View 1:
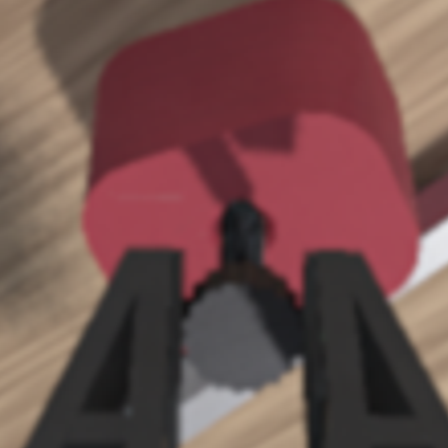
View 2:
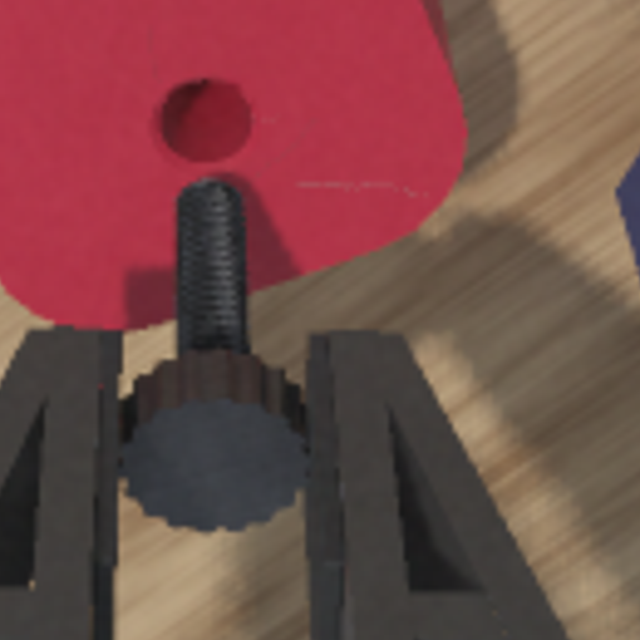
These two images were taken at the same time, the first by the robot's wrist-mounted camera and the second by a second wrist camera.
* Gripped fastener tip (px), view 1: [241, 217]
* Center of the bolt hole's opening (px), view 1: [243, 231]
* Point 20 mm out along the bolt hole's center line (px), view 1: [244, 374]
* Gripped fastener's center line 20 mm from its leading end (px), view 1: [243, 326]
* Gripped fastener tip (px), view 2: [209, 203]
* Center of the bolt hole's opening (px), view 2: [206, 126]
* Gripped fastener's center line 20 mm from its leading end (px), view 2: [213, 441]
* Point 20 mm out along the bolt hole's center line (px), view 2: [209, 297]
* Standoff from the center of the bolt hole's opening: 2.6 mm
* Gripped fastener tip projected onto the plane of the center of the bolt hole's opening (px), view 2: [209, 182]
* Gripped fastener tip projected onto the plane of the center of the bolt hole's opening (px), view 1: [241, 200]

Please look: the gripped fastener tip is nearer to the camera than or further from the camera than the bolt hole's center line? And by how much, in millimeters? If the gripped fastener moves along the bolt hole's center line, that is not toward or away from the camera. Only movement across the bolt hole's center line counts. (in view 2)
Further, 4.4 mm

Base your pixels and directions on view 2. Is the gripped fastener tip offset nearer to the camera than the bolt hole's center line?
No

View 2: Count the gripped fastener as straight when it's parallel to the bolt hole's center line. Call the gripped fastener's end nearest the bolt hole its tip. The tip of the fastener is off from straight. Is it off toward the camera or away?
toward

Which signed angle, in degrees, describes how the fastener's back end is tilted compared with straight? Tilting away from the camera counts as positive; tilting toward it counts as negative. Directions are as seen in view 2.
+12.4°

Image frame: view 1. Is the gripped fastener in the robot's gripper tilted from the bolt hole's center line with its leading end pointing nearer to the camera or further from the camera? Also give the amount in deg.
Further, 12.4°

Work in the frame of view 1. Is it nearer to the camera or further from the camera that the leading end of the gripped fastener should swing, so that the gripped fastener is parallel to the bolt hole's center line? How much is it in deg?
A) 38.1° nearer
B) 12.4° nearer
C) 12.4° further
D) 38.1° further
B
